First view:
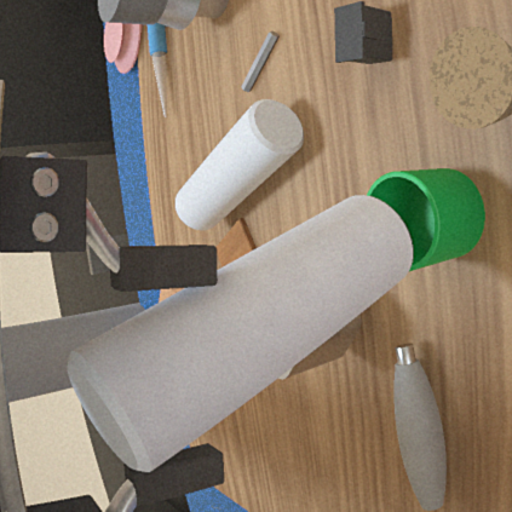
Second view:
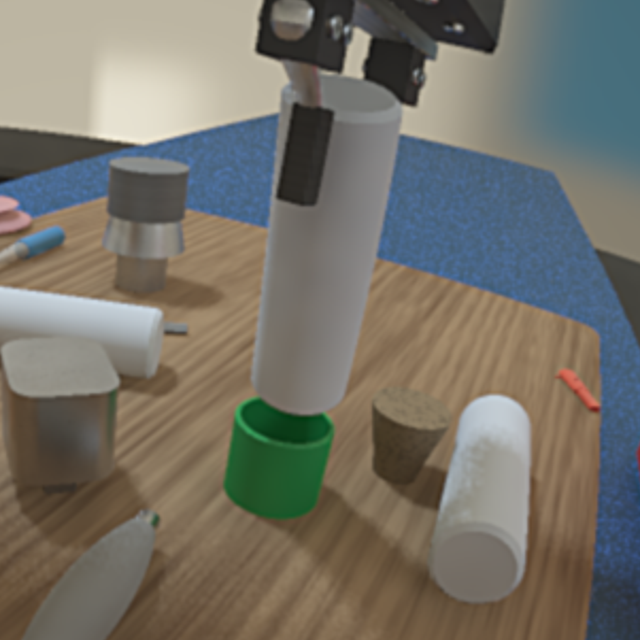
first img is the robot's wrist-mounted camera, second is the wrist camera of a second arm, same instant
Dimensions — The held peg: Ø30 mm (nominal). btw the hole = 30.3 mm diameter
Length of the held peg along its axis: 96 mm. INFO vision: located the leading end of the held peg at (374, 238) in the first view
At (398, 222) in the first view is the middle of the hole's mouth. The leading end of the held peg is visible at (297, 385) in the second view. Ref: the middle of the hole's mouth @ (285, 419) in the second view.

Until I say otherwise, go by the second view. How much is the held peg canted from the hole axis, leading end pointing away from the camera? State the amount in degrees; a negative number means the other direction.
16

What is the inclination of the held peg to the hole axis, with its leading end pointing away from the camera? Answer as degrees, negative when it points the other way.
16

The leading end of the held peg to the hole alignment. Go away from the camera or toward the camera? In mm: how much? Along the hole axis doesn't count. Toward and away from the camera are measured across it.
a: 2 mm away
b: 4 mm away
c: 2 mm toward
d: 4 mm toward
b

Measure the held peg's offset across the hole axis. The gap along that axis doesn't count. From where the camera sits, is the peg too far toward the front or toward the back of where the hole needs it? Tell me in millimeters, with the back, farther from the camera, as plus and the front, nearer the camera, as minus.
-4 mm

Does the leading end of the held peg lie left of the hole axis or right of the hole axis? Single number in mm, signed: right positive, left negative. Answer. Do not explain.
2

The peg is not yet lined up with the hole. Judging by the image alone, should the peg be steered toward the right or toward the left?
Toward the left
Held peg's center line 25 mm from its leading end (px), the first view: (322, 274)
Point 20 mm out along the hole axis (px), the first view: (355, 229)
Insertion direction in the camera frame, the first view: [0.76, -0.12, 0.63]
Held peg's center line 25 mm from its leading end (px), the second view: (309, 322)
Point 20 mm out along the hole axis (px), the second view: (296, 364)
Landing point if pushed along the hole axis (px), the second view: (289, 426)
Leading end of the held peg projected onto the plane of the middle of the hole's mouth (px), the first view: (405, 232)
